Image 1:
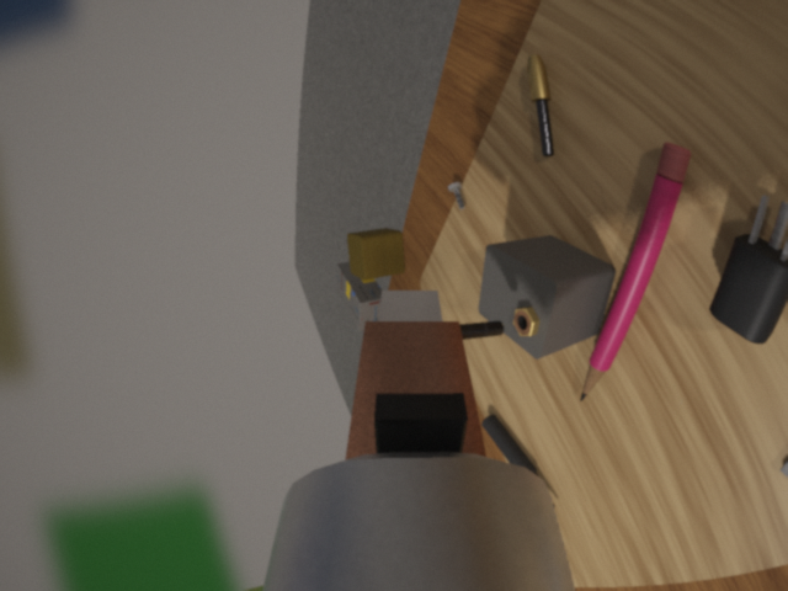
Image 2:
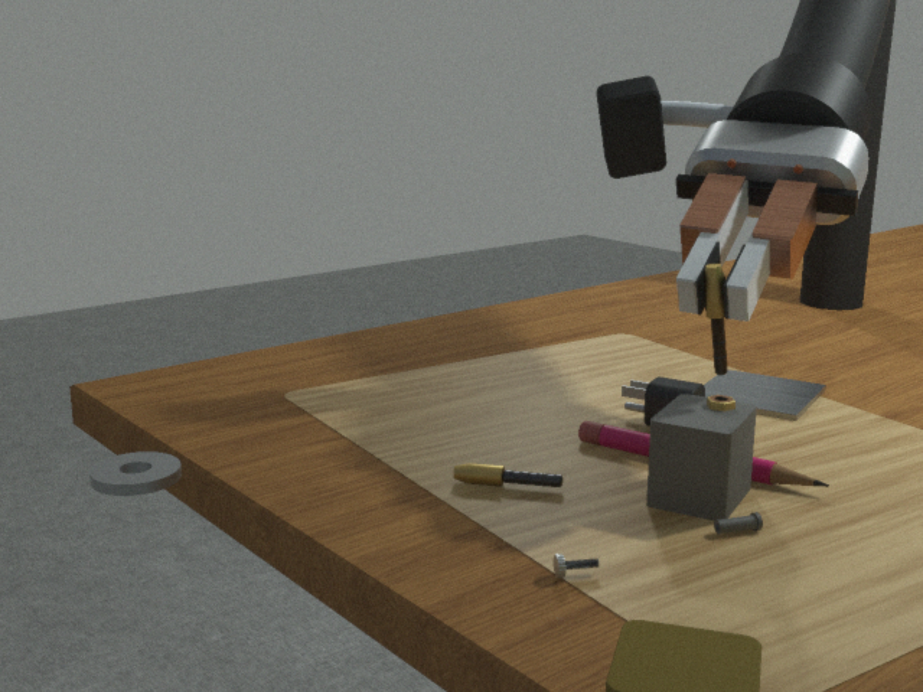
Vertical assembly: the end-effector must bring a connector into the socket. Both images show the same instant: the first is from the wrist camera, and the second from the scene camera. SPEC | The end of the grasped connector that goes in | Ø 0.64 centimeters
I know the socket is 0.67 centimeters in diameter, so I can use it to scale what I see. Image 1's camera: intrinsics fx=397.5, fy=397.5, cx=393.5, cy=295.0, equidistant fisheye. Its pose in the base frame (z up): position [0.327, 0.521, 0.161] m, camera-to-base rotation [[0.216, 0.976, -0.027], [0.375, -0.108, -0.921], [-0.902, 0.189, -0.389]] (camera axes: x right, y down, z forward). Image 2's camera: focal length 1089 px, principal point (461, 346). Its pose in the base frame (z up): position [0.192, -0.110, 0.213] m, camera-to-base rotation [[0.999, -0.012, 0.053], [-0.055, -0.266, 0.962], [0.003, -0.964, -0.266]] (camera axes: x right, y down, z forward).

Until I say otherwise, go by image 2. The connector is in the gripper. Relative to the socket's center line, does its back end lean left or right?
left
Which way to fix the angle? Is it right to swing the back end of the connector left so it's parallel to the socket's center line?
no
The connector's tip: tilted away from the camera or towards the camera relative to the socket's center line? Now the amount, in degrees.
5° away
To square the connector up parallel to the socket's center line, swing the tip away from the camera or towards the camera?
towards
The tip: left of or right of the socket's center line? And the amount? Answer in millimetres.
0.8 mm left
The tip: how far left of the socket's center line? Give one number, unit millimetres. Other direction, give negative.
0.8
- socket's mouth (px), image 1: (522, 322)
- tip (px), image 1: (501, 327)
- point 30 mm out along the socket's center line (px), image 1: (467, 339)
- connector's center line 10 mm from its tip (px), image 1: (481, 329)
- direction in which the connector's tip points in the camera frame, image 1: [0.94, -0.05, 0.33]
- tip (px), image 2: (721, 373)
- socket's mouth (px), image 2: (721, 398)
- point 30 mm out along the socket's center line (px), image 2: (725, 339)
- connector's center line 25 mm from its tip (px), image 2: (717, 325)
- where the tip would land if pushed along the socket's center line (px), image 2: (719, 398)
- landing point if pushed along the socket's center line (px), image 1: (523, 321)
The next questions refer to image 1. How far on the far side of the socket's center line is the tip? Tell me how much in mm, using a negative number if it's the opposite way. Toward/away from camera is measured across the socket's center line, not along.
-0.7
